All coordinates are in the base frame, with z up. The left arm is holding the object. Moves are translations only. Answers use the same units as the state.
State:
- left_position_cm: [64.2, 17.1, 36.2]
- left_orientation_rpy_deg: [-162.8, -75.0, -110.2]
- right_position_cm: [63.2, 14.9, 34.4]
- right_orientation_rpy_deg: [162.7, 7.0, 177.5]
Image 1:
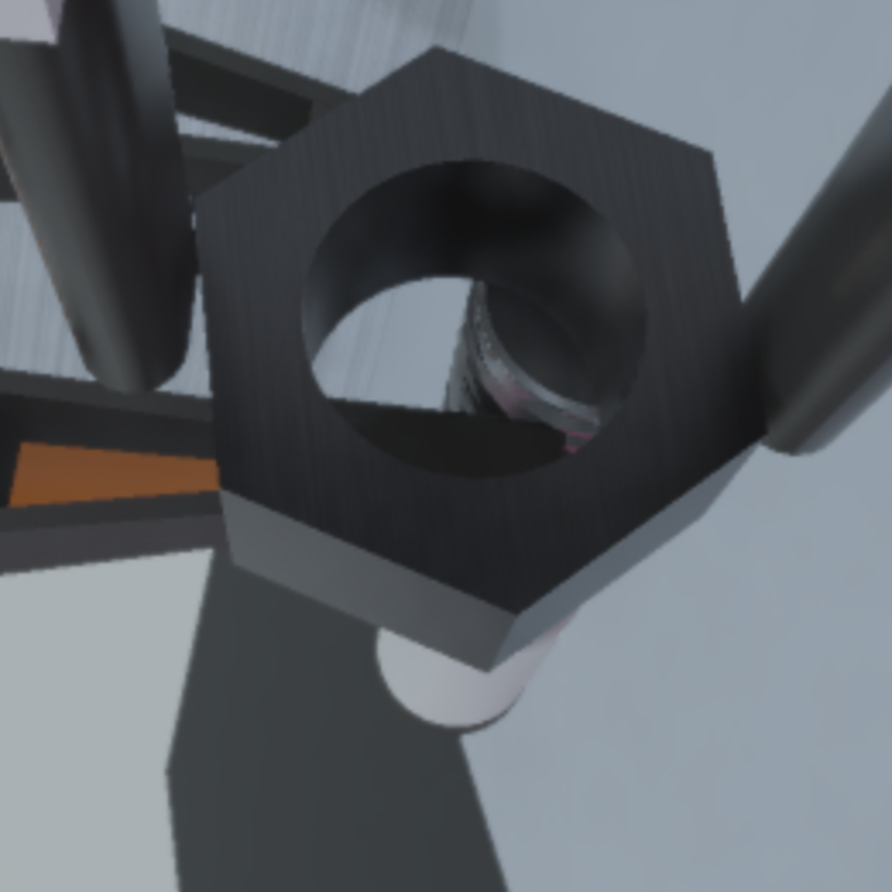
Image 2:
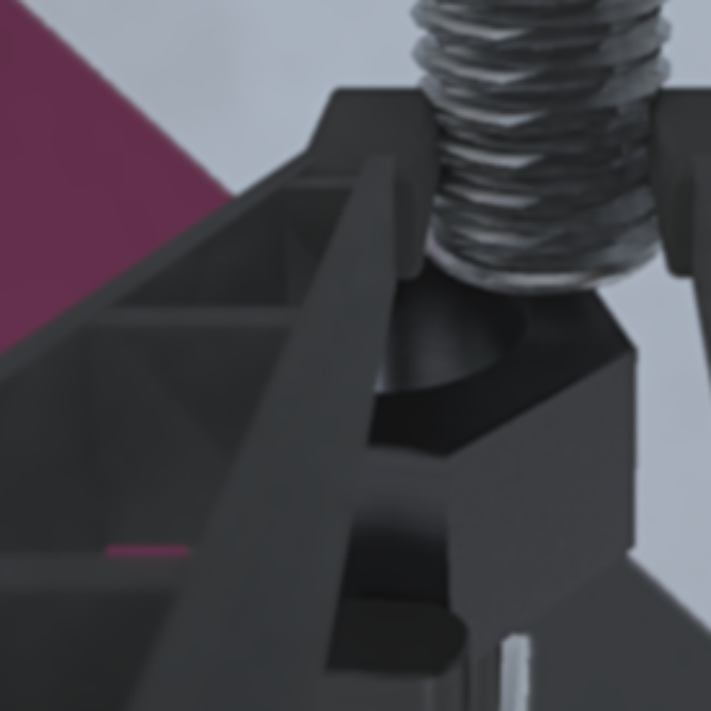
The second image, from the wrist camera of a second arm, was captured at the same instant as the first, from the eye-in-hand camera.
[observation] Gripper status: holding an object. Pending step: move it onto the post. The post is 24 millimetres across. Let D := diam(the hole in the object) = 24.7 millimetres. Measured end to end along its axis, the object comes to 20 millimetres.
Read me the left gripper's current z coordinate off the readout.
36.2
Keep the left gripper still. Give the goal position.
[64.2, 17.1, 36.2]
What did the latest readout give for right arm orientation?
[162.7, 7.0, 177.5]
